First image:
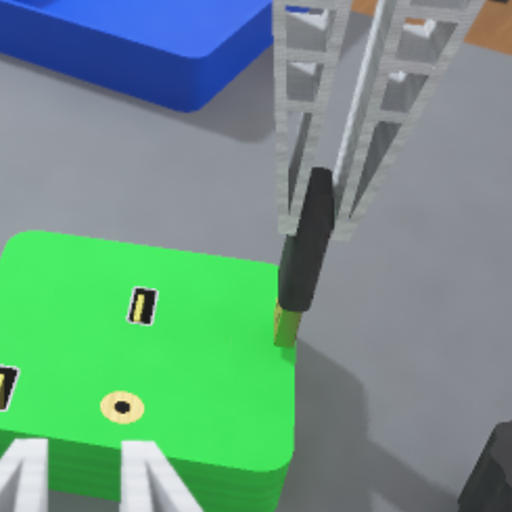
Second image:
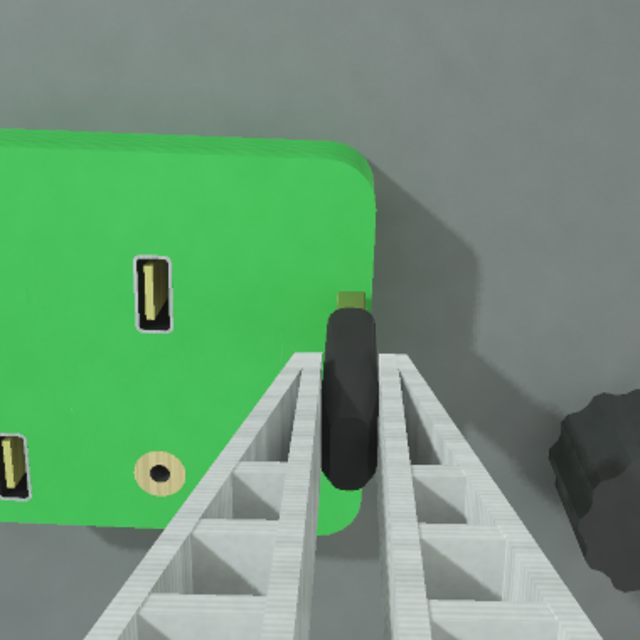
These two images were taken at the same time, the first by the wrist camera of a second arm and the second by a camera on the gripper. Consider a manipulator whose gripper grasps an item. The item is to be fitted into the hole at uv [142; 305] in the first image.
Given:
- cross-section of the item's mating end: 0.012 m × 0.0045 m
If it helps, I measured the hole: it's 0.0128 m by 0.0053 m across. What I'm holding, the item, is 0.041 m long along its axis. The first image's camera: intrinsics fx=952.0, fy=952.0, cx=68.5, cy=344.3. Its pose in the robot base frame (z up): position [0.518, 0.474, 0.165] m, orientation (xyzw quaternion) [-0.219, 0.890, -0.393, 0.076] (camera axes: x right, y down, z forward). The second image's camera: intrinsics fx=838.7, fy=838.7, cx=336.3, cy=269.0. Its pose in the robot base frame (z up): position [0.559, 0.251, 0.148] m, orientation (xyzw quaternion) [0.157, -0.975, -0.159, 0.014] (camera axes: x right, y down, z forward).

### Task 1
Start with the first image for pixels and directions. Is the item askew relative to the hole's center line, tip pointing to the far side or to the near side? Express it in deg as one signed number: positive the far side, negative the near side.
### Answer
0
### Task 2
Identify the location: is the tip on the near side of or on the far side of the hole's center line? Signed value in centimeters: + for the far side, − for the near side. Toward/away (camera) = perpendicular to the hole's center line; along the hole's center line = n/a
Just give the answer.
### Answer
-0.19
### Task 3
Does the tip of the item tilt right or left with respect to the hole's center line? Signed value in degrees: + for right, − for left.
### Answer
0
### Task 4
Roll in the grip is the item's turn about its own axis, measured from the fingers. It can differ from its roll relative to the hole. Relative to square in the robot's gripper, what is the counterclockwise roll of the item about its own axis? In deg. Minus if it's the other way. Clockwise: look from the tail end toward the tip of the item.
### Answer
0
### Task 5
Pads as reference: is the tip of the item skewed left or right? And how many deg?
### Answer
0°
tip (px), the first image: [283, 330]
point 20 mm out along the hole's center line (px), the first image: [150, 238]
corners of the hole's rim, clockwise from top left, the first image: [135, 287], [156, 290], [150, 324], [128, 321]
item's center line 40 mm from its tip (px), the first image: [320, 185]
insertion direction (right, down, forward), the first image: [-0.04, 0.73, 0.68]
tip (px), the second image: [351, 324]
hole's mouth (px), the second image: [153, 294]
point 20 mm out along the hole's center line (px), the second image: [121, 342]
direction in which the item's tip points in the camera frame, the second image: [0.02, -0.32, 0.95]
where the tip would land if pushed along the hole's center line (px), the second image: [351, 321]
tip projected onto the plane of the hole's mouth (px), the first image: [281, 335]
